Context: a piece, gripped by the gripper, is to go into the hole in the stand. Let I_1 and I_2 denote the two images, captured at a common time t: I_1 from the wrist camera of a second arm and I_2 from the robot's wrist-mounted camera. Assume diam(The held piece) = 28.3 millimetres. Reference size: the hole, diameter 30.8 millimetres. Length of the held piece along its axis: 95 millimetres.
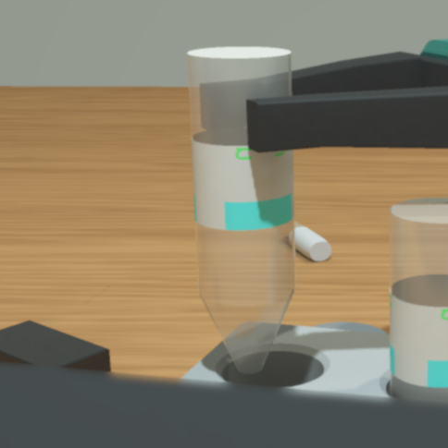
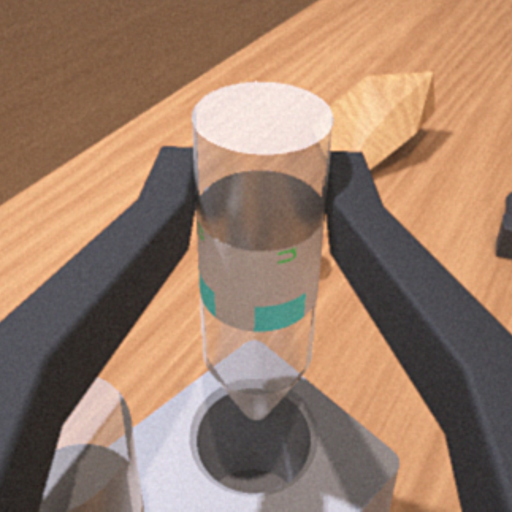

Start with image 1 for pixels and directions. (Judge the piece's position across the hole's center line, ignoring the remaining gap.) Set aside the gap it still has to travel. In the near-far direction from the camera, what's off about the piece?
It's too near the camera.
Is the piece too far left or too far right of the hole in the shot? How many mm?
Left, 6.9 mm
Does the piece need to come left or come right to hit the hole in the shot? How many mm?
Right, 6.9 mm
